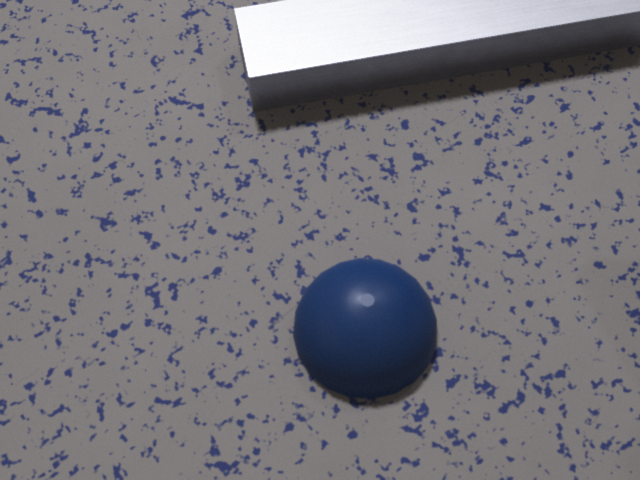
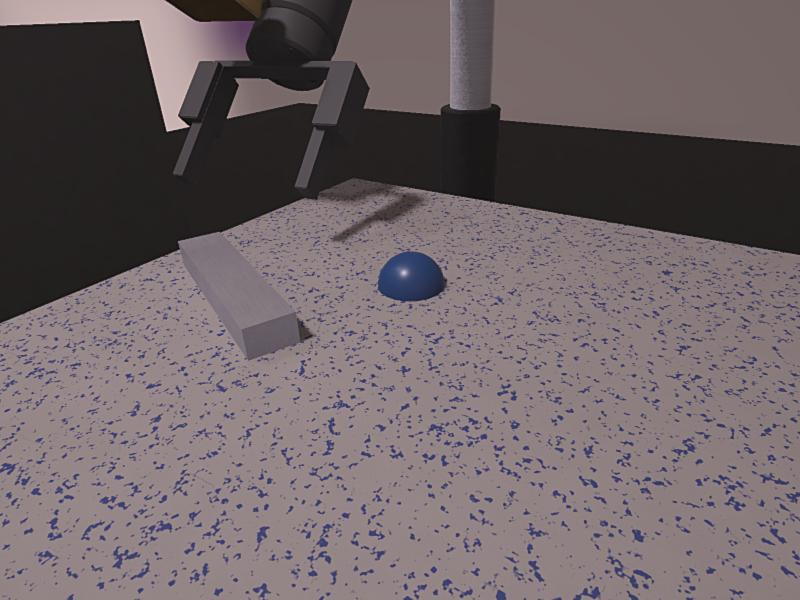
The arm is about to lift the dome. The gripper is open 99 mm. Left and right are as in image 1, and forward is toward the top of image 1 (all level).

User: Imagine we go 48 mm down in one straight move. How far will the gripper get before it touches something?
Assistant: About 37 mm
